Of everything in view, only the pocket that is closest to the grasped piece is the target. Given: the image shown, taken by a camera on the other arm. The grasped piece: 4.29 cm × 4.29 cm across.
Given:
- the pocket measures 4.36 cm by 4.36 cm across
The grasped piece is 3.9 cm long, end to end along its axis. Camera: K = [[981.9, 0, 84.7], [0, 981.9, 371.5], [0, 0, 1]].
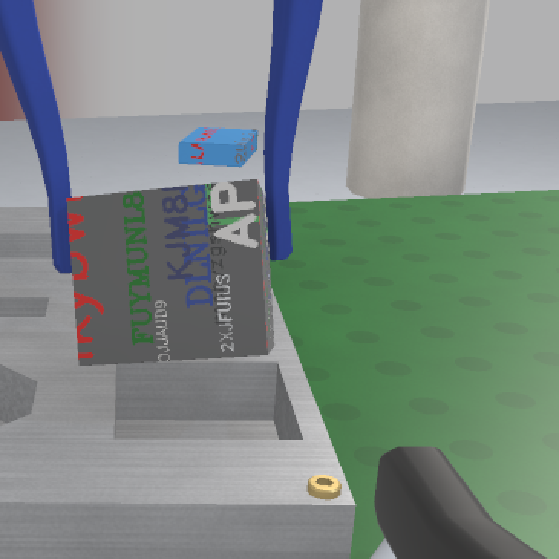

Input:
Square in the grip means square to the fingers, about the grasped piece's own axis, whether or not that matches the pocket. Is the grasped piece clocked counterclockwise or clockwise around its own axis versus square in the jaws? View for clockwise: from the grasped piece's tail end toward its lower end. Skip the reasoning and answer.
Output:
Clockwise

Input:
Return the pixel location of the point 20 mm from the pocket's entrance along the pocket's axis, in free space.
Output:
[204, 323]

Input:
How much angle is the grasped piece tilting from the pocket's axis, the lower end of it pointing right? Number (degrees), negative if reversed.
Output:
6

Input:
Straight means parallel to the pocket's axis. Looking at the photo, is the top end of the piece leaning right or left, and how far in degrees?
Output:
Left, 6°

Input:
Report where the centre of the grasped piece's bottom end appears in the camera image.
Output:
[183, 355]

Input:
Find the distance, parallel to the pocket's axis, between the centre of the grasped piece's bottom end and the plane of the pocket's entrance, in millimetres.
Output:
11.6 mm

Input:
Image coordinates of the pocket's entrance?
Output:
[202, 397]

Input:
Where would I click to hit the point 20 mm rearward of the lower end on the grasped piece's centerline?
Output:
[177, 274]

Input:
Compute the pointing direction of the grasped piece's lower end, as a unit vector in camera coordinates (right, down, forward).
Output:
[0.07, 1.00, 0.06]

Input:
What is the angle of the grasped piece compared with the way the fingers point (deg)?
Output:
0°

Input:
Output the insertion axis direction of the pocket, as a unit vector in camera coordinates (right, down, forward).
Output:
[0.02, 0.91, 0.42]

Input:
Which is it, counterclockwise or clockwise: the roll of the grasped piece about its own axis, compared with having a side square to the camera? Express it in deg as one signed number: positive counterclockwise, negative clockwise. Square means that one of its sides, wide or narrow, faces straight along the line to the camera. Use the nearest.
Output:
-7

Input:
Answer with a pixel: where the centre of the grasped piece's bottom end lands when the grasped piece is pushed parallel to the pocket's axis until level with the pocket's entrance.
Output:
[182, 397]

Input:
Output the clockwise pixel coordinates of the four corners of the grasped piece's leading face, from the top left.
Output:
[78, 366], [114, 355], [274, 345], [267, 355]

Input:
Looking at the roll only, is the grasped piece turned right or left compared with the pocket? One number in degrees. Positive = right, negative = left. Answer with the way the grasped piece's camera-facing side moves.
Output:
-10

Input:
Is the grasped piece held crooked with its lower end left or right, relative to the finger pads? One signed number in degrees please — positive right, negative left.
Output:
0

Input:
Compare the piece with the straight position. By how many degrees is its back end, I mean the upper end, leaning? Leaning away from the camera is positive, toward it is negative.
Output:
+21°

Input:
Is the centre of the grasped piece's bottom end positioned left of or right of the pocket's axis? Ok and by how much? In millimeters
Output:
Left, 5.0 mm
